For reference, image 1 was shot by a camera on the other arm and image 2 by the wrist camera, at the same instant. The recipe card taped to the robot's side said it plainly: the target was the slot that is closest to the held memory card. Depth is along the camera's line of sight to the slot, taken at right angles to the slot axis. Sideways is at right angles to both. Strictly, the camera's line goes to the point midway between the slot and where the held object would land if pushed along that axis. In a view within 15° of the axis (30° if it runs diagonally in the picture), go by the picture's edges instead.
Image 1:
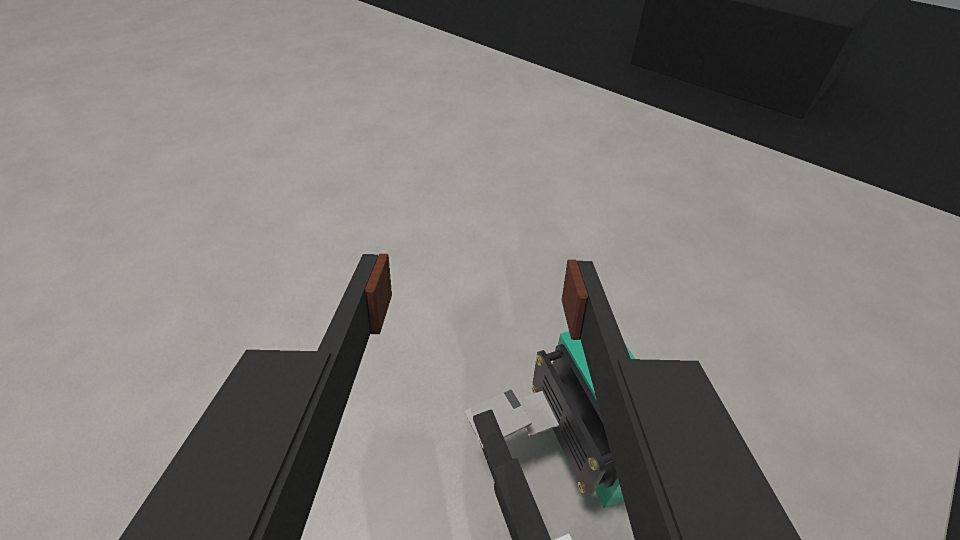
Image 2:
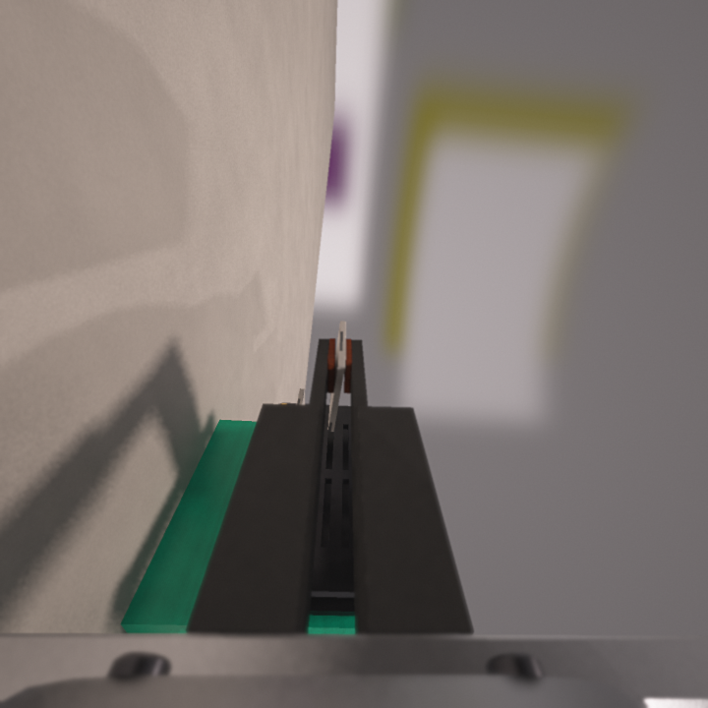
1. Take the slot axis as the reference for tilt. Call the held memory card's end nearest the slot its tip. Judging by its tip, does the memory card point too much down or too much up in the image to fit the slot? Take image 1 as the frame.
up

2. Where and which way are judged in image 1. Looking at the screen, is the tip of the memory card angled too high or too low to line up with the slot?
Too high

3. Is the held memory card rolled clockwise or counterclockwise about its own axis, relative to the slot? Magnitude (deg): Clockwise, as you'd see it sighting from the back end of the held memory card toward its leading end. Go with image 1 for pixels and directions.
0.0°

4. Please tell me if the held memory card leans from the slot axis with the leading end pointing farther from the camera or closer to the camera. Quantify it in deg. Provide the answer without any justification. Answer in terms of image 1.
farther, 6.4°

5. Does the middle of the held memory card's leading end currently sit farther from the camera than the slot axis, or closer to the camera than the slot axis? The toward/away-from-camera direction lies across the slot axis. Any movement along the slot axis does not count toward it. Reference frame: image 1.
farther

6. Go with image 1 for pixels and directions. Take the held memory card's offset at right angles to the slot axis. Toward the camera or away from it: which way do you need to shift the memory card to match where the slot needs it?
Toward

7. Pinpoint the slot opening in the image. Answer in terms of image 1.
(552, 398)

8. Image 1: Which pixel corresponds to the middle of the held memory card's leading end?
(521, 406)

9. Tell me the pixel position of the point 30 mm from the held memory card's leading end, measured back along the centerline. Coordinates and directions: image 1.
(476, 427)

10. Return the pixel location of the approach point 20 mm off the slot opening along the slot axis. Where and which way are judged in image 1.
(521, 408)

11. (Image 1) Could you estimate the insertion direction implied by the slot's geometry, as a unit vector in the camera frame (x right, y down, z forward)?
[0.94, -0.26, 0.24]

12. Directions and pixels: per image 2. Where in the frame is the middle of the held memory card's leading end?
(332, 406)

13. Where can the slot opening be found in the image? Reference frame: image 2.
(330, 444)

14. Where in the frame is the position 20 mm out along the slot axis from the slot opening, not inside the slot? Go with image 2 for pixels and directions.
(332, 408)

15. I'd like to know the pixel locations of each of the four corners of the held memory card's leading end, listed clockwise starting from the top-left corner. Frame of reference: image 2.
(331, 384), (336, 384), (333, 432), (327, 431)

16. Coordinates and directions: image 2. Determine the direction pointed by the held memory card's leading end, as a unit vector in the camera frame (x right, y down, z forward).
[-0.14, 0.77, 0.63]

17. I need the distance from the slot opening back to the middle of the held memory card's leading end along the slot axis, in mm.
19.4 mm

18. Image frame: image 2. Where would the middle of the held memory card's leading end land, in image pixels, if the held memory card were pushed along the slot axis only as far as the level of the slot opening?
(330, 441)

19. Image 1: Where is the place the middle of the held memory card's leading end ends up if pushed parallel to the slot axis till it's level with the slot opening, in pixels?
(550, 395)
